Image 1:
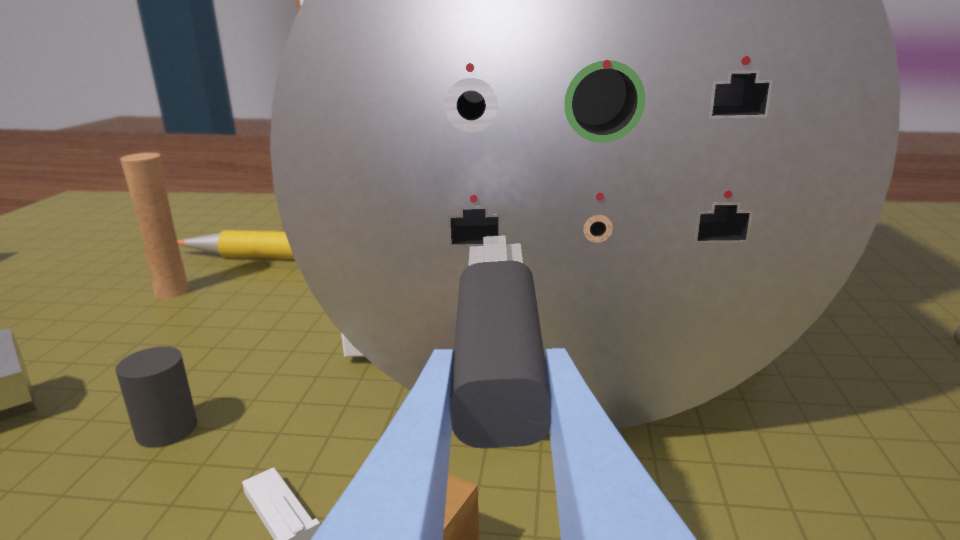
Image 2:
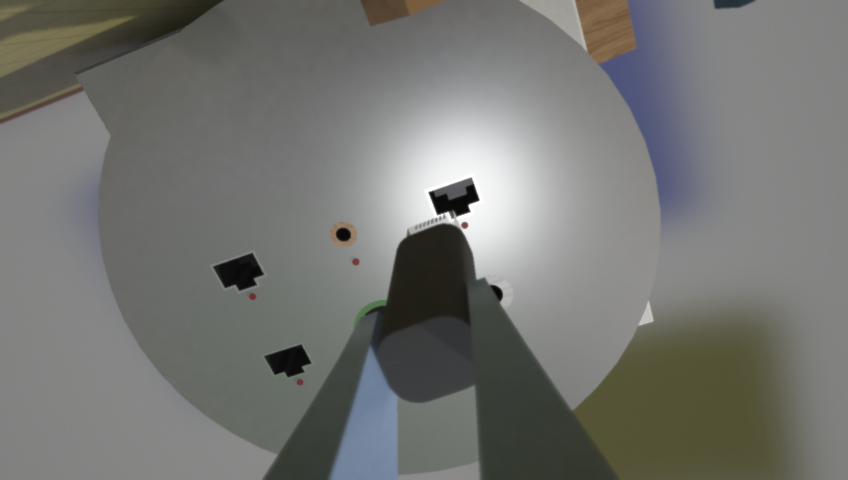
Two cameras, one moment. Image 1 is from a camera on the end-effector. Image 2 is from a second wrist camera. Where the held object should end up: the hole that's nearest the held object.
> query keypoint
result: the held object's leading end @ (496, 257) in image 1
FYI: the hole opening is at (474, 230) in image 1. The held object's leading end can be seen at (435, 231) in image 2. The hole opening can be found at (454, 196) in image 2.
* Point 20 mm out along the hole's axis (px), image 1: (472, 259)
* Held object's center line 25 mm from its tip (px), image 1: (497, 312)
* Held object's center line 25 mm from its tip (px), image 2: (434, 275)
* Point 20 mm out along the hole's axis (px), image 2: (458, 225)
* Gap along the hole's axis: 18.8 mm
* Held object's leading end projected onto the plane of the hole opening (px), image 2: (434, 203)
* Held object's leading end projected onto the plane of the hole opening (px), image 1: (495, 230)
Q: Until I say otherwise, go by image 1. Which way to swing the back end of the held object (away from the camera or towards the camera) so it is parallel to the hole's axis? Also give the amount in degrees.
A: 3 deg towards
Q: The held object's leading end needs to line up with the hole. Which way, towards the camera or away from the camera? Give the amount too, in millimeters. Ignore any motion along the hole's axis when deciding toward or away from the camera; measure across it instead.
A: 0.3 mm away
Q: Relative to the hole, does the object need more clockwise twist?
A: Yes.
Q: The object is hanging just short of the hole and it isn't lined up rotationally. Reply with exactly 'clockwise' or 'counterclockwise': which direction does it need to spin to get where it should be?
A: clockwise
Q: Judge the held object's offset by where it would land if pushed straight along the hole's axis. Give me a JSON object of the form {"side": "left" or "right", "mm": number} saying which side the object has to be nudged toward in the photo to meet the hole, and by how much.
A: {"side": "left", "mm": 5.5}
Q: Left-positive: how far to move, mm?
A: 5.5 mm
